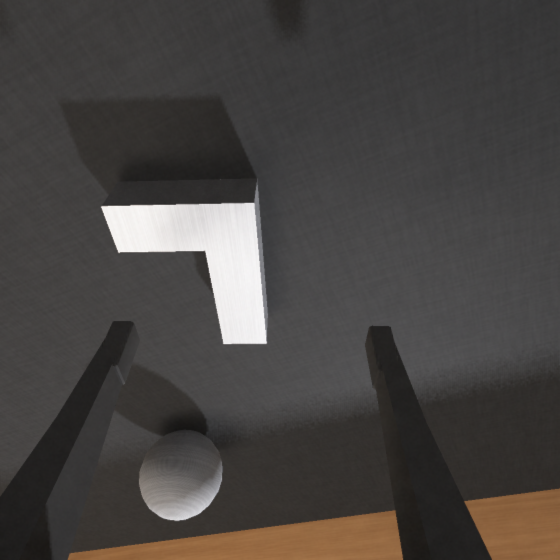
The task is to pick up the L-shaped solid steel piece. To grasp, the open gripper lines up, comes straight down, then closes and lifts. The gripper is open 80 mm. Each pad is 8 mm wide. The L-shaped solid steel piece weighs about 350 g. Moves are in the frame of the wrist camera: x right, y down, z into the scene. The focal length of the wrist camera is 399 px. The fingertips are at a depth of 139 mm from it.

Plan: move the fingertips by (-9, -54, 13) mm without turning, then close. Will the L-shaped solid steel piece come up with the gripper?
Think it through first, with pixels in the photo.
Open fingertips: (125, 186) and (334, 189)
Their height above the table: 7 mm
Way in: a finger hits the L-shaped solid steel piece at (117, 211).
Answer: No.
